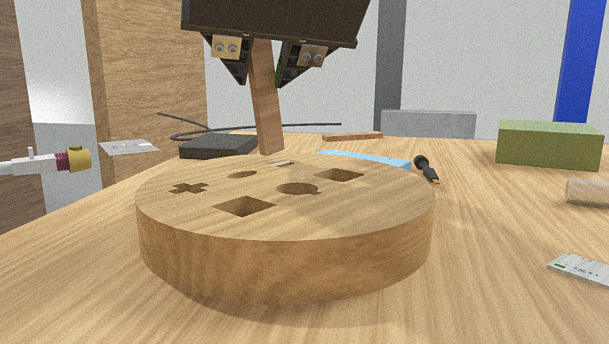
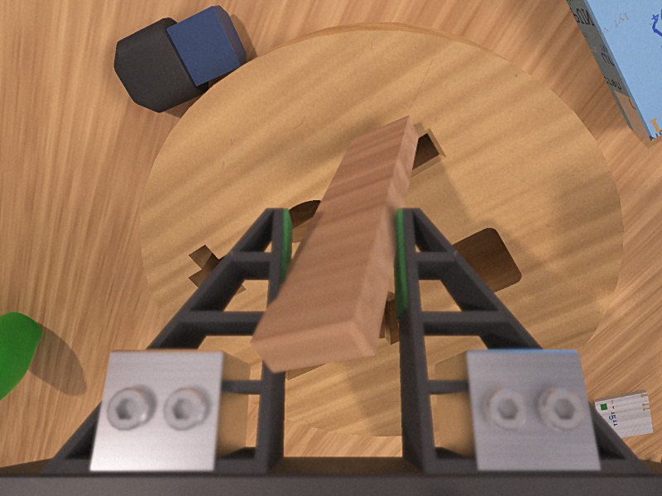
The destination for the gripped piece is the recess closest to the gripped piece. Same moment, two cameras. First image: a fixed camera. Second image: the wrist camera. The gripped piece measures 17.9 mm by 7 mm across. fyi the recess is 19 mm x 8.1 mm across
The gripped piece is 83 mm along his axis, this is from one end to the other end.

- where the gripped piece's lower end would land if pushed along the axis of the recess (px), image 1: [272, 161]
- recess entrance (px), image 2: [406, 161]
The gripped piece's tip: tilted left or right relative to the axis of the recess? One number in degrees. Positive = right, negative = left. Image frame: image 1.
6
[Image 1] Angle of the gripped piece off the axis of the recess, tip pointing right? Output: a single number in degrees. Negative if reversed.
6
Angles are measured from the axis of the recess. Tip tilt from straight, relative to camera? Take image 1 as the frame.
7° away from the camera.
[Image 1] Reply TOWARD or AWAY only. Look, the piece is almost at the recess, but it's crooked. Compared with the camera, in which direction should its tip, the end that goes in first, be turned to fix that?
TOWARD
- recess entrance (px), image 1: [285, 163]
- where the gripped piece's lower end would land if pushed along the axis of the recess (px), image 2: [385, 130]
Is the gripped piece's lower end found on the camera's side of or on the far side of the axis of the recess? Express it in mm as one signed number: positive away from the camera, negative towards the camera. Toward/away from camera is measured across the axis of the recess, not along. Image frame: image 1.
7.9
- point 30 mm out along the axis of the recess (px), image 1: [284, 121]
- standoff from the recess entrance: 6.5 mm
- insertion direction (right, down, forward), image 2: [0.09, -0.51, 0.85]
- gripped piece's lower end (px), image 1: [272, 152]
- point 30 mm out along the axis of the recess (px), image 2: [412, 201]
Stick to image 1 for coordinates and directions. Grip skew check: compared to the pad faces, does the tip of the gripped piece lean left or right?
right
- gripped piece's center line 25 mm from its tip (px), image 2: [371, 175]
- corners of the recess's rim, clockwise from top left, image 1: [271, 164], [289, 160], [298, 162], [280, 166]
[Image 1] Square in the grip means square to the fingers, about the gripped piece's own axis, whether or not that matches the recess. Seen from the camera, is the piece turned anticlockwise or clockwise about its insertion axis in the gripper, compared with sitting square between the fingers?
Anticlockwise
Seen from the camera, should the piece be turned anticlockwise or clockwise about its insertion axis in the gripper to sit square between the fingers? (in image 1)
Clockwise
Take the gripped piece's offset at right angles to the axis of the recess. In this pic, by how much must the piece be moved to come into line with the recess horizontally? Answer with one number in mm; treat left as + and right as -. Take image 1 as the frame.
-9.0 mm
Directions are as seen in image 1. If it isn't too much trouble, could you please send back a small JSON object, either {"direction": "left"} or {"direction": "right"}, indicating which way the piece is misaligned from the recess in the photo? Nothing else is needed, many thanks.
{"direction": "left"}
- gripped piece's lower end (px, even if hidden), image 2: [385, 136]
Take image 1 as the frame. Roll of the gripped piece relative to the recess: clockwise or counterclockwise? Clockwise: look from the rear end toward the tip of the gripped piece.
clockwise
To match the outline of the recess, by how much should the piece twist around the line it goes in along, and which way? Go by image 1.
Anticlockwise, 7°.
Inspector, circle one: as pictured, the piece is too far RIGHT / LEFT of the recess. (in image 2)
Left
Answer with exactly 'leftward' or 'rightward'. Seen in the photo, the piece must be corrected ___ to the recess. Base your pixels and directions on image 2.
rightward
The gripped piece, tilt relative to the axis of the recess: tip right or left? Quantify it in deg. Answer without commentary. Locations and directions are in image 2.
8° right
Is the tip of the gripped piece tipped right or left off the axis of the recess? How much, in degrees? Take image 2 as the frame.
8° right
